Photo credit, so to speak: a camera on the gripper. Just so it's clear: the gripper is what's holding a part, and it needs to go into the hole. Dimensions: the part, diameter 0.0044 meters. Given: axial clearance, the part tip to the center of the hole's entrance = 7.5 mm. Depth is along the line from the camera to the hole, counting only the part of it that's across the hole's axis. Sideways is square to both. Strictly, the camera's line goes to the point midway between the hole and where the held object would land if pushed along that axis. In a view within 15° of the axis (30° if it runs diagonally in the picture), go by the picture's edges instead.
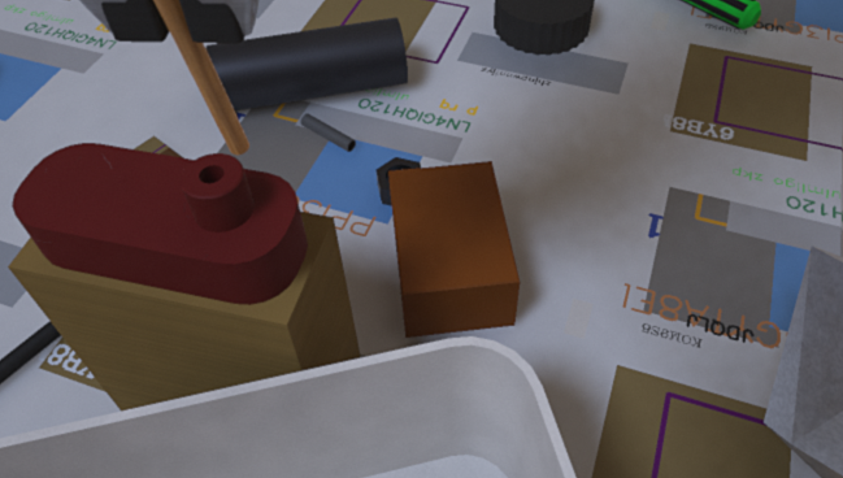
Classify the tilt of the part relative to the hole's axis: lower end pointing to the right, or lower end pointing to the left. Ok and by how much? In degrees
right, 6°
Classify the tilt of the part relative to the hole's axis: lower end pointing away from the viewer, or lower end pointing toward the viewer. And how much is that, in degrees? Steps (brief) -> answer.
Lower end at [239, 146]
30 mm back along its center line: [193, 50]
If it were straight, that would be at [203, 31]
The difference has a component of 13.9 px toward the viewer
At about 3.22 px/mm, that's 13.9 / 3.22 = 4.3 mm
Its back end leans asin(4.3 / 30) = 8° that way, so its lower end points away from the viewer
Answer: away, 8°
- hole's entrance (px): [211, 174]
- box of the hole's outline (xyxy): [198, 165, 224, 183]
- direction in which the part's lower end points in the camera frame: [0.05, 0.50, 0.87]
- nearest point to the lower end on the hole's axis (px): [202, 150]
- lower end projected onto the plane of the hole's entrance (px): [246, 170]
